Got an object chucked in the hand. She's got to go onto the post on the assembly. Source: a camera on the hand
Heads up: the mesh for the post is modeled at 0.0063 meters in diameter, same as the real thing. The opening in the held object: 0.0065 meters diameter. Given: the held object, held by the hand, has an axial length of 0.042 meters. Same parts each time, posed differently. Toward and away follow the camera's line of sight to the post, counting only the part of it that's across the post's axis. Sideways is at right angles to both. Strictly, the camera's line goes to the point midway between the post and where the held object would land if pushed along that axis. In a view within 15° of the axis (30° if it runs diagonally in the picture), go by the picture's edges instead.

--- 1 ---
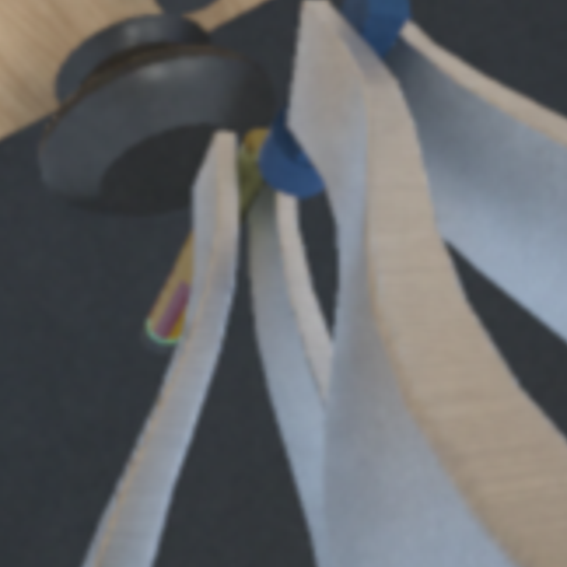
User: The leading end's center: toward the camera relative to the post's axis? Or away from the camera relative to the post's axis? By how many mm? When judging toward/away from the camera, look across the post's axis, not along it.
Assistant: 8.2 mm toward
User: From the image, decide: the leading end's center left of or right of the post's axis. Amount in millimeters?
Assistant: 5.6 mm right

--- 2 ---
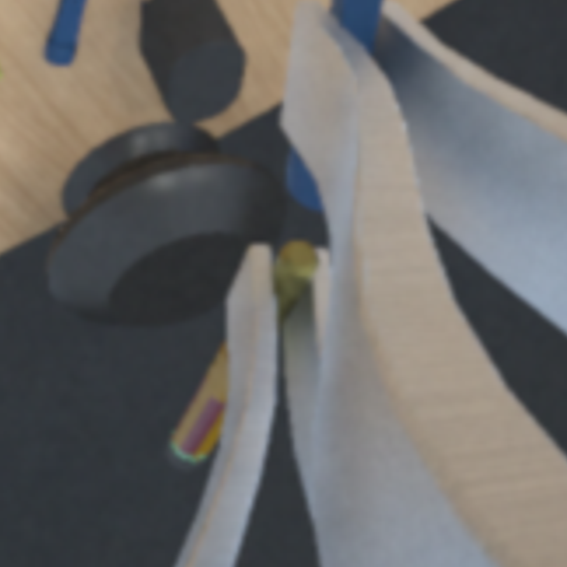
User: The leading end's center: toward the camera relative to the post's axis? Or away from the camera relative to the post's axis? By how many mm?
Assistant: 3.2 mm away
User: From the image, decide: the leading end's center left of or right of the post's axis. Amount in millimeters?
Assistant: 2.3 mm left

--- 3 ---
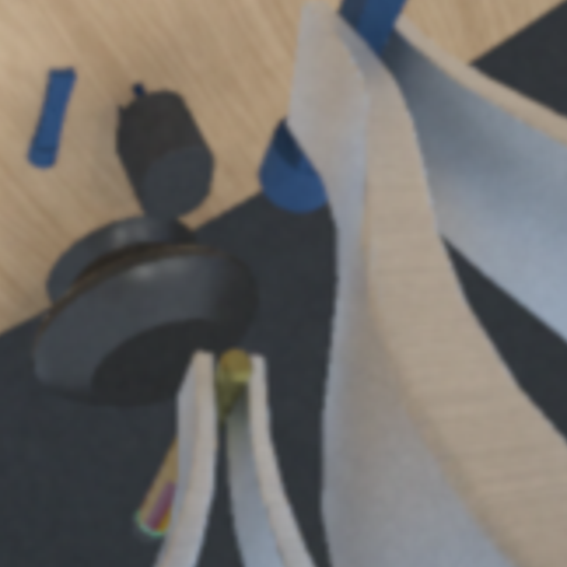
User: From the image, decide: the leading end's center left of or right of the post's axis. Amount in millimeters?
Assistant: 4.2 mm left

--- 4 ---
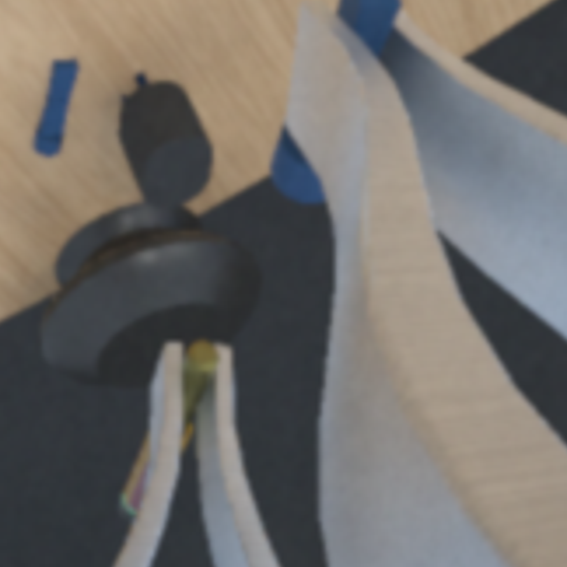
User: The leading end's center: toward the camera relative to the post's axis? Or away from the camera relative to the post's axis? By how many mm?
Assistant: 0.4 mm toward
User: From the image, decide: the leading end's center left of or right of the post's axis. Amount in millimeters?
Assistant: 3.8 mm right
